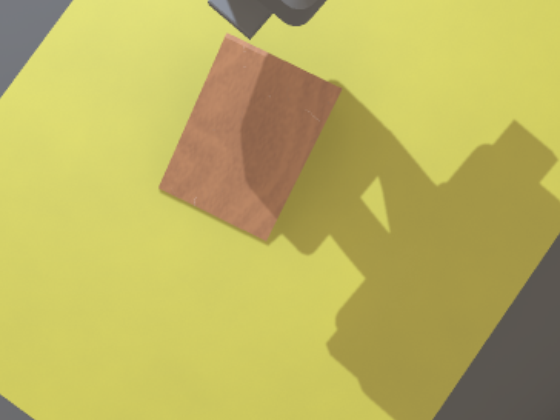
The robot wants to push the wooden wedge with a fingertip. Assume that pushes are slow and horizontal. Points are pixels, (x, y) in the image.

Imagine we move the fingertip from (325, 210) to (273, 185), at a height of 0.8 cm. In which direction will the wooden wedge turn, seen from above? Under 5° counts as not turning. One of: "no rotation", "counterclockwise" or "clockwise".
clockwise

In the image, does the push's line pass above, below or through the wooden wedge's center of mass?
Below it

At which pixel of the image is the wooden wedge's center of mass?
(257, 120)

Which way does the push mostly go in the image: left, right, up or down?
left
